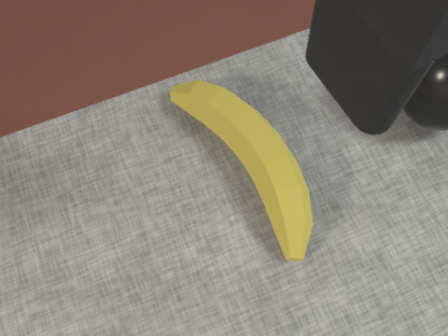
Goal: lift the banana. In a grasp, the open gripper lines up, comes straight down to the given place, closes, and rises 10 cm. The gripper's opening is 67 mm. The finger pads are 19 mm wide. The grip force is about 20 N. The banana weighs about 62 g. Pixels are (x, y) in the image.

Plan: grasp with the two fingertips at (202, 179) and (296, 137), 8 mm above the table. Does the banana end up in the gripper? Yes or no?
Yes
